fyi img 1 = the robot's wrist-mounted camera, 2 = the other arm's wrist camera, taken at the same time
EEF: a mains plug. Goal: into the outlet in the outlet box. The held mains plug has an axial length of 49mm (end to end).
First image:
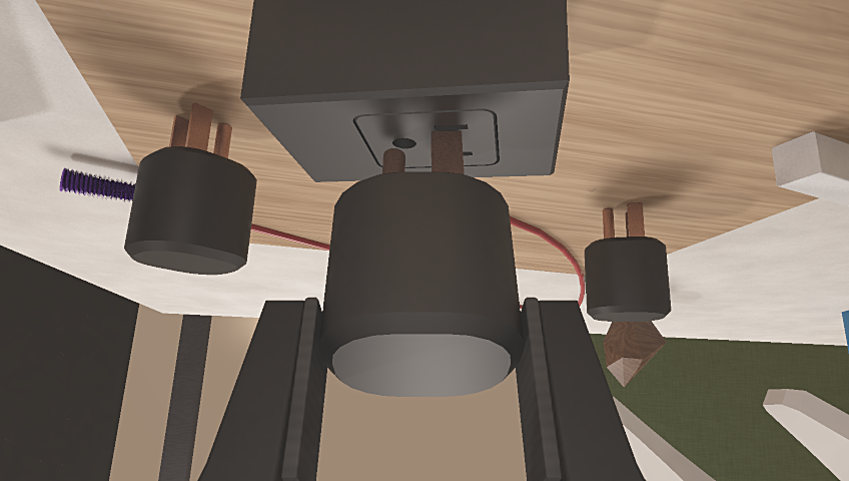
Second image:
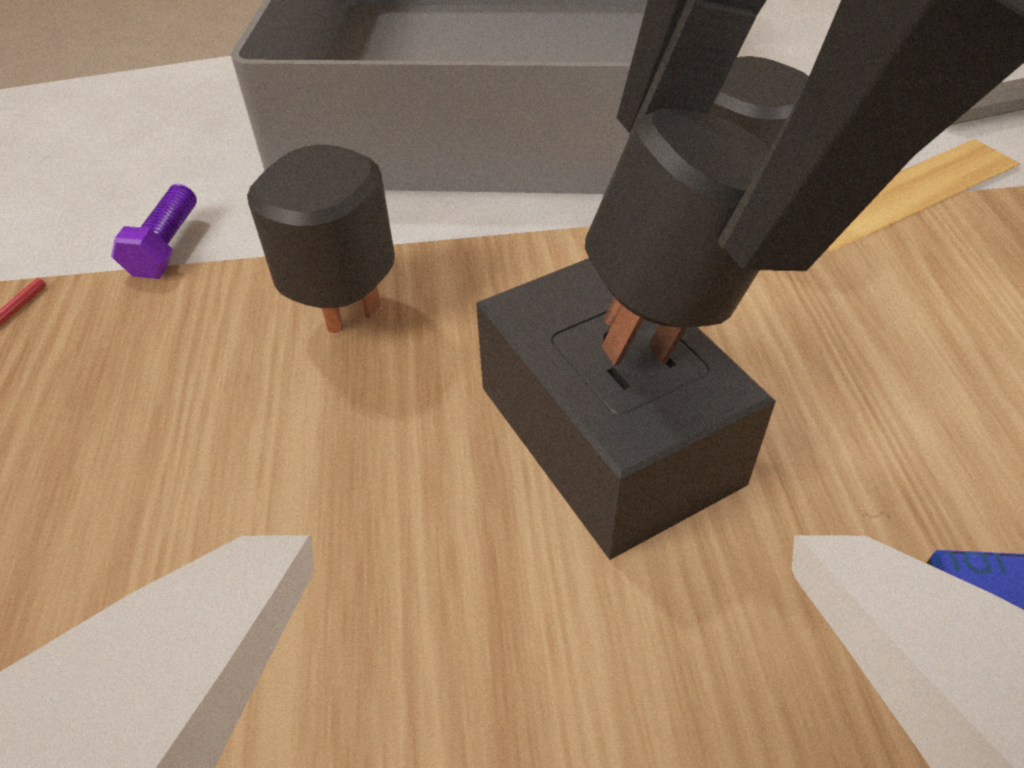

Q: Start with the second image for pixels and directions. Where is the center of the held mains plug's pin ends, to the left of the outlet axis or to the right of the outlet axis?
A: left
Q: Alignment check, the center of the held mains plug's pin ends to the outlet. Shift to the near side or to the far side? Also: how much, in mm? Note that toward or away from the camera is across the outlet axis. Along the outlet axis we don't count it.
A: 1.4 mm to the near side
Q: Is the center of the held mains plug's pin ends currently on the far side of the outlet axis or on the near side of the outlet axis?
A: far side
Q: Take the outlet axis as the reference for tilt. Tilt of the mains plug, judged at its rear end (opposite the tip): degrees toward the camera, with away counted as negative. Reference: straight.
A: -8°
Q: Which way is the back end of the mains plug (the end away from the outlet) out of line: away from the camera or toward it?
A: Away from the camera
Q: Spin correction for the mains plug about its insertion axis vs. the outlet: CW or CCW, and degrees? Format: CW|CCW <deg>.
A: CCW 9
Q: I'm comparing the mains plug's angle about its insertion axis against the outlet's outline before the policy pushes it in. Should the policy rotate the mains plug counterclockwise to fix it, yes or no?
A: Yes.
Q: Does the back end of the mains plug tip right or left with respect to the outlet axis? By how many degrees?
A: 18 deg right
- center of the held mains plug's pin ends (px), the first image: [421, 154]
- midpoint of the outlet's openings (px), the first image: [430, 142]
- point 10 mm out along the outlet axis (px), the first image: [429, 185]
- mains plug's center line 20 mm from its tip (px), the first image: [421, 228]
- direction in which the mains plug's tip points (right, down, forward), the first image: [0.00, -0.82, 0.57]
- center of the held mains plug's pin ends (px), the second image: [623, 340]
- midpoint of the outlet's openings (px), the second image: [628, 353]
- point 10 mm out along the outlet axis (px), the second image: [632, 322]
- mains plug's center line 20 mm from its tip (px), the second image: [659, 271]
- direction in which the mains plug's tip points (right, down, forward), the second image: [-0.30, 0.70, 0.65]
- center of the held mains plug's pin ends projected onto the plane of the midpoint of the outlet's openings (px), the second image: [622, 348]
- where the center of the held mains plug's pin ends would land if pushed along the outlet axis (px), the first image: [421, 143]
